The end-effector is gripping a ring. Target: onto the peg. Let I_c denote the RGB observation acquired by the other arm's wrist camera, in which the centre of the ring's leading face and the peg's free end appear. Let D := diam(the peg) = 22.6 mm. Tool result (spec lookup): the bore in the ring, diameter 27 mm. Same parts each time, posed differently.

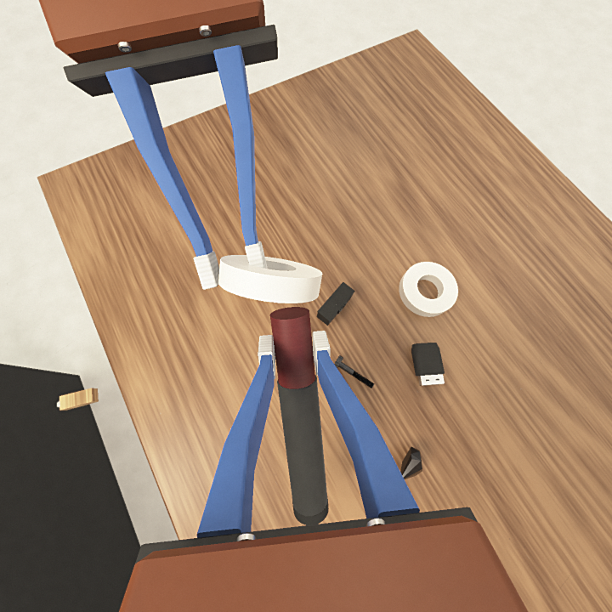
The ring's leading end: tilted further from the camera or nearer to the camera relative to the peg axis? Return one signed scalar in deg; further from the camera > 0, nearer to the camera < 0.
1.6

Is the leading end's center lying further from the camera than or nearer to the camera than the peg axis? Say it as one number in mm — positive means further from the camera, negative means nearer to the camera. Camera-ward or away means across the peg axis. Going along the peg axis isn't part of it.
5.2

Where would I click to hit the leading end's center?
(269, 287)

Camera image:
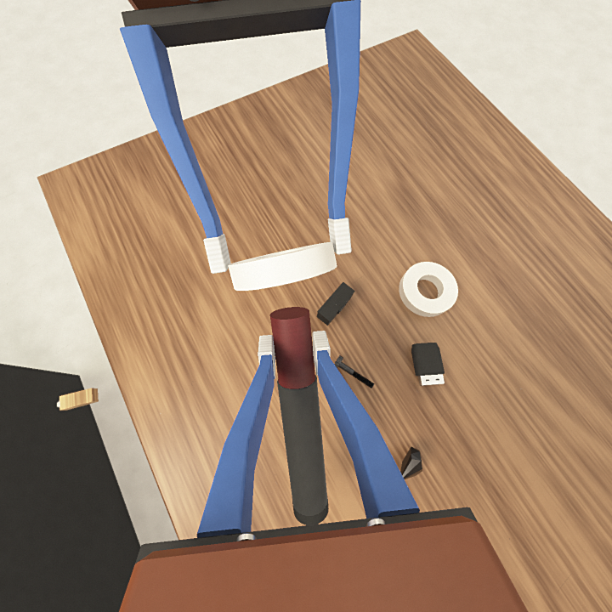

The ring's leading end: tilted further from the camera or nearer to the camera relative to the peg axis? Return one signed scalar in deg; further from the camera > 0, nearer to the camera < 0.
-4.3

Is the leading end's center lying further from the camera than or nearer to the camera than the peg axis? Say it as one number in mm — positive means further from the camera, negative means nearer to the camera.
-1.9

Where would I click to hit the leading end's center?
(285, 277)

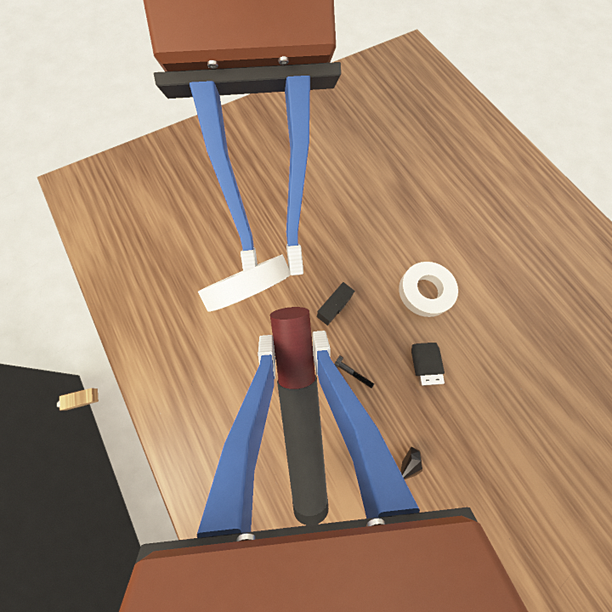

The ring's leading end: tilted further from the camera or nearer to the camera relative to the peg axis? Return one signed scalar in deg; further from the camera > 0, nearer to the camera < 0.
-6.5

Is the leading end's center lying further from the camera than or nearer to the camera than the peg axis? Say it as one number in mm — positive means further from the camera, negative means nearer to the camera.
24.8

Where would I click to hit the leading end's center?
(250, 291)

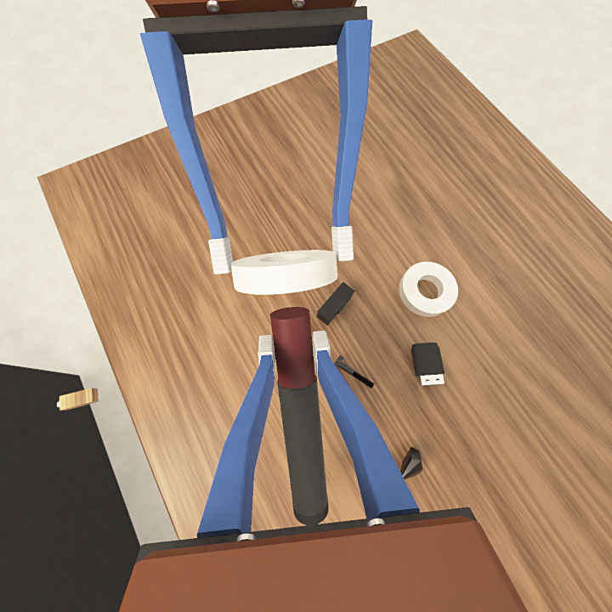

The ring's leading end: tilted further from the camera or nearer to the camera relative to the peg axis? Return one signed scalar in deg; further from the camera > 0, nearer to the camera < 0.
0.0

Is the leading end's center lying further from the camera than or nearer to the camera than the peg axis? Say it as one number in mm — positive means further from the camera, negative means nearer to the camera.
0.0

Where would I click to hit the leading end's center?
(286, 281)

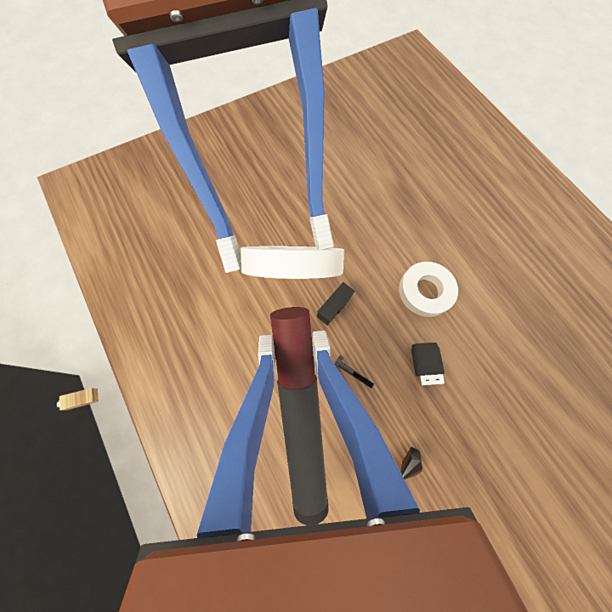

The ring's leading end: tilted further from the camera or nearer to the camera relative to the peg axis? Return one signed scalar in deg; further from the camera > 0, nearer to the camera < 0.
-3.3

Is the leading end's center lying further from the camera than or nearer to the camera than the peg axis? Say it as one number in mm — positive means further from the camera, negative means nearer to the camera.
4.2

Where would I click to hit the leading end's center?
(292, 271)

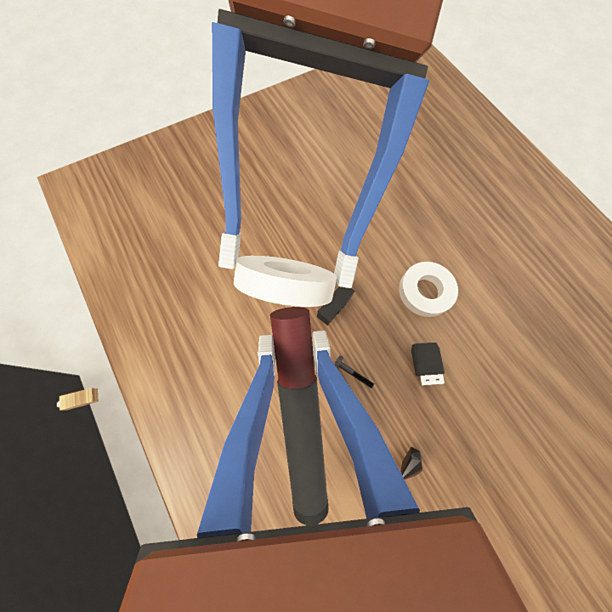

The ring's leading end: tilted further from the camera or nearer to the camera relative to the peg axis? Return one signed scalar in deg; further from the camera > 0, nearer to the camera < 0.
2.4

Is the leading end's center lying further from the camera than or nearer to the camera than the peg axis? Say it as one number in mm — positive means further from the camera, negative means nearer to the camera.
5.0

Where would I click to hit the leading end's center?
(283, 289)

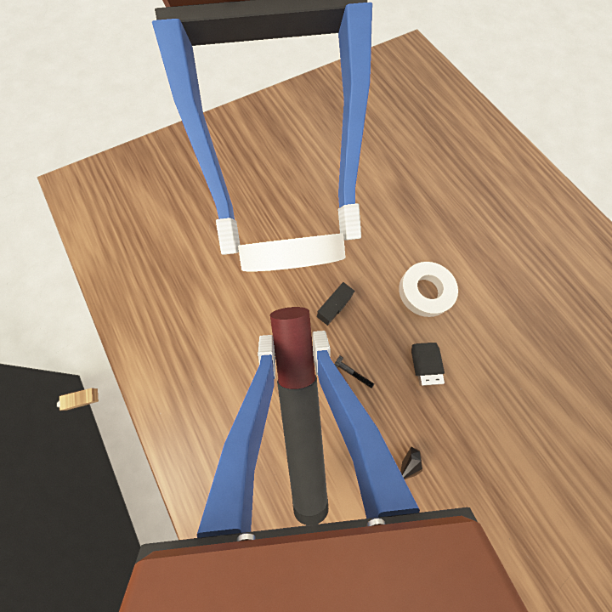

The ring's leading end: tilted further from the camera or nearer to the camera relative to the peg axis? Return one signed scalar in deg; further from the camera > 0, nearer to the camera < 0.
-4.4

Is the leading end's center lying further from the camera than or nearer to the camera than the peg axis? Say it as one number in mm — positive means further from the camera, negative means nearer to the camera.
0.9

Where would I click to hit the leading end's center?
(293, 263)

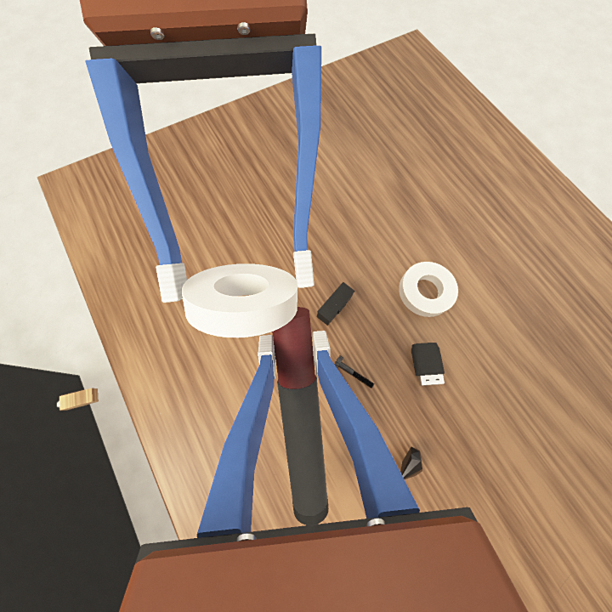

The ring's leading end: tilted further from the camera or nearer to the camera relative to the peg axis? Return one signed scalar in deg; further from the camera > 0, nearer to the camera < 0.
13.2

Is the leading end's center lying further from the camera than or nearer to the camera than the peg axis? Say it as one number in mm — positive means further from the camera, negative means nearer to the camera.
-9.8

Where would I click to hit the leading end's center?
(243, 307)
